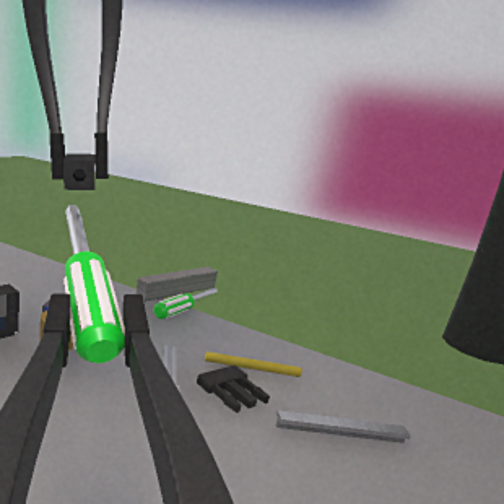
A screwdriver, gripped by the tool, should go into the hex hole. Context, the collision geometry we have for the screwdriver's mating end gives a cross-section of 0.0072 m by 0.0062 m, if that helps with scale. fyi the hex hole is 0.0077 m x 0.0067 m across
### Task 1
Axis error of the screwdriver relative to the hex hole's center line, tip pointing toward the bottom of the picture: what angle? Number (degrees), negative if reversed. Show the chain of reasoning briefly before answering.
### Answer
Tip at (72, 210)
50 mm back along its center line: (83, 264)
If it were straight, that would be at (65, 243)
The difference has a component of 22.7 px toward the bottom of the picture
At about 2.22 px/mm, that's 22.7 / 2.22 = 10.2 mm
Its rear end leans asin(10.2 / 50) = 12° that way, so its tip points toward the top of the picture
Answer: -12

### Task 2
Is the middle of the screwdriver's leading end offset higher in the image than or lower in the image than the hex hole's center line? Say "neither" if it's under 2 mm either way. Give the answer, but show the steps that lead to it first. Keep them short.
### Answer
Tip at (72, 210), hex hole at (79, 175)
Gap along the axis ≈ 23.5 mm
Pushed straight in, it lands at (74, 198)
Its miss has a component of 23.4 px toward the bottom of the picture
Scale that way ≈ 1.79 px/mm
Offset = 23.4 / 1.79 = 13.1 mm
Answer: Lower

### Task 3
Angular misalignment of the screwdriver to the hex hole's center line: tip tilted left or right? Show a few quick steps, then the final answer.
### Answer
Tip at (72, 210)
50 mm back along its center line: (83, 264)
If it were straight, that would be at (65, 243)
The difference has a component of 16.7 px right
At about 2.38 px/mm, that's 16.7 / 2.38 = 7.0 mm
Its rear end leans asin(7.0 / 50) = 8° that way, so its tip points left
Answer: Left

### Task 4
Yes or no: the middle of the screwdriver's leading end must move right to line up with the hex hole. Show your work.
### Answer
Tip at (72, 210), hex hole at (79, 175)
Gap along the axis ≈ 23.5 mm
Pushed straight in, it lands at (74, 198)
Its miss has a component of 5.7 px left
Scale that way ≈ 1.8 px/mm
Offset = 5.7 / 1.8 = 3.2 mm
Answer: Yes

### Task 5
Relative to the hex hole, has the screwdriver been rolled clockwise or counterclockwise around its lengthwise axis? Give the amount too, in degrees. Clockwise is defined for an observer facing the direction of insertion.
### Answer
Can't tell exactly from this view: somewhere between 27° clockwise and 2° counterclockwise. A closer look or another angle would help.
